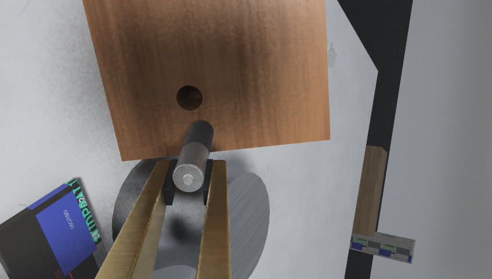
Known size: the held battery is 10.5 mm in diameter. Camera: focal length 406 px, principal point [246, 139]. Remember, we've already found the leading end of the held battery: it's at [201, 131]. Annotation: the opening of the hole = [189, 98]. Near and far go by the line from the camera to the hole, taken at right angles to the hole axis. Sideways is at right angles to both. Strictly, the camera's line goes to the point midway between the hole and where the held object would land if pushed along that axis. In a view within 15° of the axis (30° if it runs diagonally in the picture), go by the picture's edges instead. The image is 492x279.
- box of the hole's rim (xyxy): [176, 85, 202, 110]
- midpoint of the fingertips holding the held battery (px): [193, 166]
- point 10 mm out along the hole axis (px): [186, 104]
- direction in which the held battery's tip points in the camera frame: [0.00, -0.37, 0.93]
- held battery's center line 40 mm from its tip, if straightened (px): [189, 173]
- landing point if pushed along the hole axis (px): [202, 129]

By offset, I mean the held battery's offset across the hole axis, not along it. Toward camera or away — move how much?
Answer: 11.2 mm toward the camera.

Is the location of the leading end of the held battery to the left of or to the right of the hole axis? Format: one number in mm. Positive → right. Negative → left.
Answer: 9.8
